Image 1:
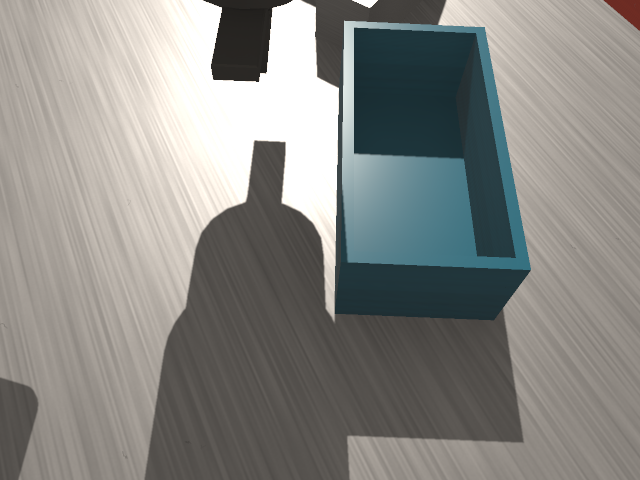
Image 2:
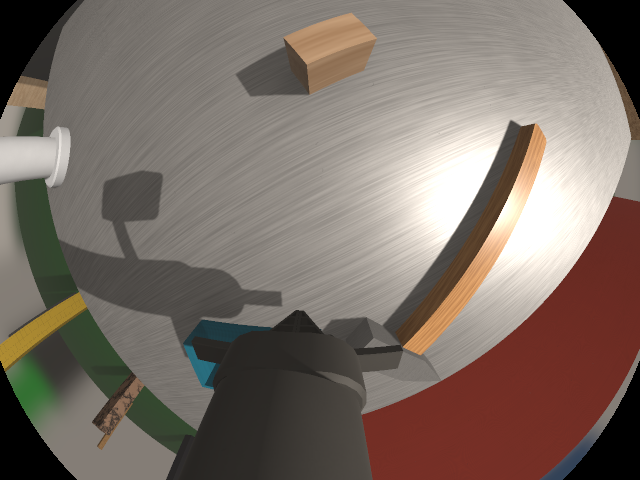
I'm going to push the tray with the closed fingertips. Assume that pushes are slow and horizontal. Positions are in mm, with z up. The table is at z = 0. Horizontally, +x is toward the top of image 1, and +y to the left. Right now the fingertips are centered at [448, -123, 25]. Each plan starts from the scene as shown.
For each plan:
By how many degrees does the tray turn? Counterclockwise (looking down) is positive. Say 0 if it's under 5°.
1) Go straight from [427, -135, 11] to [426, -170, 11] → -7
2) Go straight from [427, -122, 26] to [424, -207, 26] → -39
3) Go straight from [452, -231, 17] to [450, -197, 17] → 14
